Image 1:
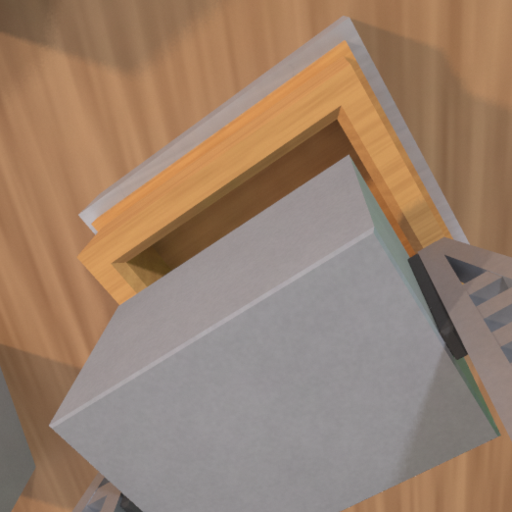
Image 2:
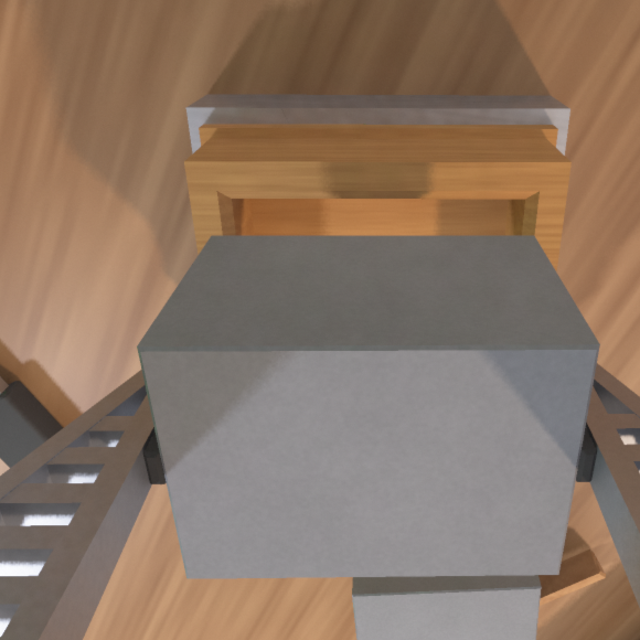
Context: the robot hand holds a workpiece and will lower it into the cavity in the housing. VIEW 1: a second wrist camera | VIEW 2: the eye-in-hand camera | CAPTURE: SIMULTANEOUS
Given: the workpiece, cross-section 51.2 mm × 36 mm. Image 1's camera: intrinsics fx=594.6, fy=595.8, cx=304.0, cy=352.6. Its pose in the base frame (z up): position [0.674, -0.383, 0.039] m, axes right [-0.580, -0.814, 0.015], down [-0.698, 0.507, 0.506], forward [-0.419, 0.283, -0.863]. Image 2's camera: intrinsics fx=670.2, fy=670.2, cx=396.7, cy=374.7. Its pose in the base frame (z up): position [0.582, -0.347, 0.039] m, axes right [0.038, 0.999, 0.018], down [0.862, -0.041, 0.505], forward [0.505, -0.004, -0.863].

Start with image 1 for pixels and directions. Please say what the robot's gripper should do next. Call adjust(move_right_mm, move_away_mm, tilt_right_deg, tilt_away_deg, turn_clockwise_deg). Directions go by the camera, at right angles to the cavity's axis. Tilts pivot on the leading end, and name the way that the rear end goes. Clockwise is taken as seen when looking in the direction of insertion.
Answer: adjust(-1.3, -0.4, 0, 0, 0)
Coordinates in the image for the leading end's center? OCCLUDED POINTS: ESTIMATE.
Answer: (282, 309)
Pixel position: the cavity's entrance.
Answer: (278, 271)
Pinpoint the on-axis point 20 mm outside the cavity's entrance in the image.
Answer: (275, 313)
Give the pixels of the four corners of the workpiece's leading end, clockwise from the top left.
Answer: (122, 305), (347, 157), (440, 313), (231, 427)
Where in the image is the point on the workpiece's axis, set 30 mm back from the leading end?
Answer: (278, 398)
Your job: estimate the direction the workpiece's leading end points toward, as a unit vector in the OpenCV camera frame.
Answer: [-0.01, -0.51, 0.86]
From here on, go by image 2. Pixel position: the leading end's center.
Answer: (374, 335)
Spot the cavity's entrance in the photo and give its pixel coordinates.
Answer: (379, 300)
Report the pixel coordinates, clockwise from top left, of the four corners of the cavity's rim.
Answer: (229, 201), (527, 202), (508, 384), (251, 385)
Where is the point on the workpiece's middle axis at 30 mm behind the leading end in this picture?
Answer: (372, 437)
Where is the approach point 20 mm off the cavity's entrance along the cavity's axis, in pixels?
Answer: (379, 348)
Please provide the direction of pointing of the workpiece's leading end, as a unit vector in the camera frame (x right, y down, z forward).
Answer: [-0.02, -0.51, 0.86]
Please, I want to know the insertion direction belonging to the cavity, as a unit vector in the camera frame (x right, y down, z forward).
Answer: [-0.02, -0.51, 0.86]
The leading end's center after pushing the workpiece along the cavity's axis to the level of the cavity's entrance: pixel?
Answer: (375, 295)
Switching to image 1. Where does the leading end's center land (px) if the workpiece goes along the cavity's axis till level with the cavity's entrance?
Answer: (283, 274)
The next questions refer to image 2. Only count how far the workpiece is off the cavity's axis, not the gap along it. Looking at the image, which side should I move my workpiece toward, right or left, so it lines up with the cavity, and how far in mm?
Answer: Right, 1 mm
